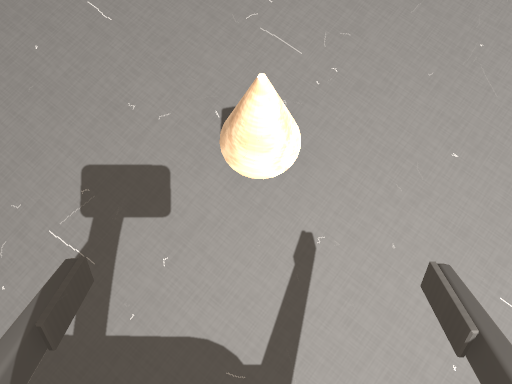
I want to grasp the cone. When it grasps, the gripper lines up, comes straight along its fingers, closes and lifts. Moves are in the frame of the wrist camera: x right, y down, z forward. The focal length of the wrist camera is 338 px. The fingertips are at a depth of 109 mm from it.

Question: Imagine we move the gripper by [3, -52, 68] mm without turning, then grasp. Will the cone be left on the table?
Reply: Yes

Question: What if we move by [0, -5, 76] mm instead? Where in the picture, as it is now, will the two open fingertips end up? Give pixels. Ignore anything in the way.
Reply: [158, 228] and [355, 231]

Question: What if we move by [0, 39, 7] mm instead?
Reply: [100, 377] and [413, 382]

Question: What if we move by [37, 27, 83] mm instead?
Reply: [226, 283] and [416, 285]
